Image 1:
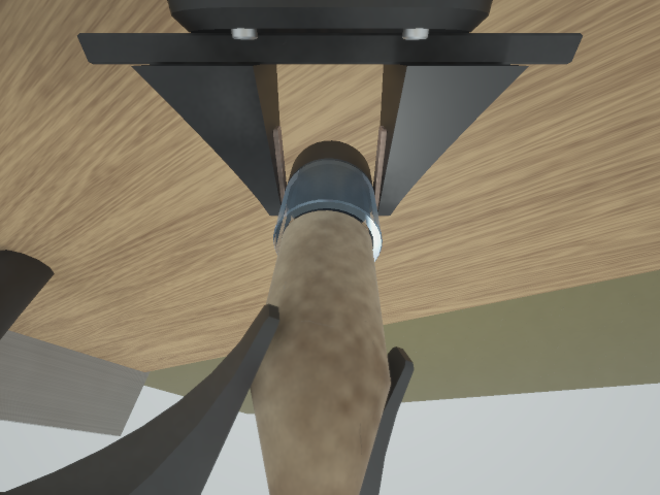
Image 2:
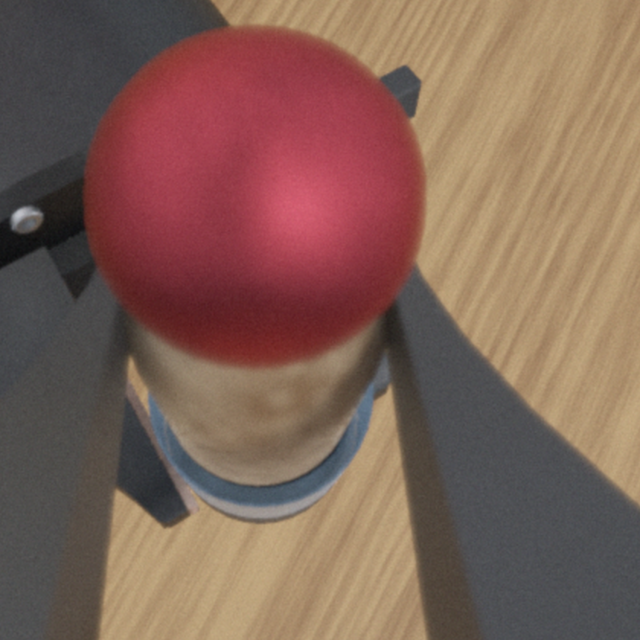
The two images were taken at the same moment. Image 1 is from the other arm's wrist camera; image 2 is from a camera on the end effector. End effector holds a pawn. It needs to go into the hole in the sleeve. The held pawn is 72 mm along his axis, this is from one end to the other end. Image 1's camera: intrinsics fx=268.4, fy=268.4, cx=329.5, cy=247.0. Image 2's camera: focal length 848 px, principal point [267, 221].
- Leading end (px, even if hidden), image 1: [326, 246]
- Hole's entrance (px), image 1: [327, 246]
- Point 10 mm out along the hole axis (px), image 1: [326, 274]
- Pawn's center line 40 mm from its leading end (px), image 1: [318, 411]
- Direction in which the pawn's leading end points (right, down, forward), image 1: [0.03, -0.68, 0.73]
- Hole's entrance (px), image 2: [260, 388]
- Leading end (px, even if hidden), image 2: [258, 388]
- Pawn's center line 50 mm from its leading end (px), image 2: [256, 256]
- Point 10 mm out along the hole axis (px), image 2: [260, 371]
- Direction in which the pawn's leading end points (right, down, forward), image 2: [-0.01, 0.39, 0.92]
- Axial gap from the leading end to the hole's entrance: 0.2 mm
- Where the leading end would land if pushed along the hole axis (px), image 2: [258, 388]
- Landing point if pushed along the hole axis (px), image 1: [326, 246]
